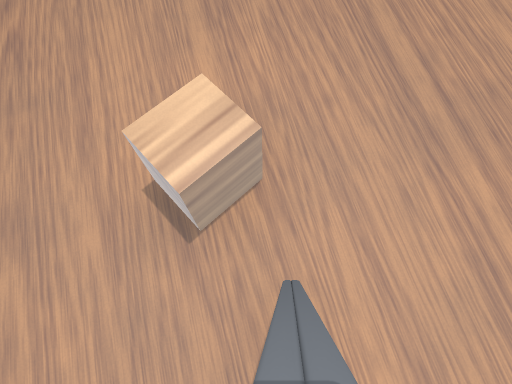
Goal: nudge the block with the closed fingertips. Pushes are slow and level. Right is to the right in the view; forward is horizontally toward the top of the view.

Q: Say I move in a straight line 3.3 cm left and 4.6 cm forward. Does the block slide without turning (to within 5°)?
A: Yes.

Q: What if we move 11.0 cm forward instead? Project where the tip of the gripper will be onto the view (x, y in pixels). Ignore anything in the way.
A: (282, 64)
